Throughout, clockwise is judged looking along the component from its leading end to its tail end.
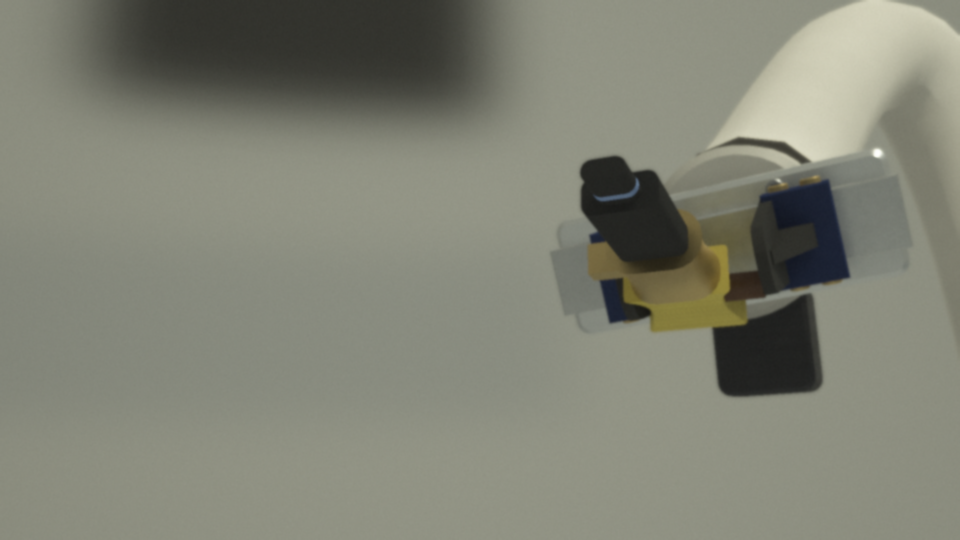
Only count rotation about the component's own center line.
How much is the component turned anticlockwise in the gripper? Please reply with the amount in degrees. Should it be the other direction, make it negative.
-6
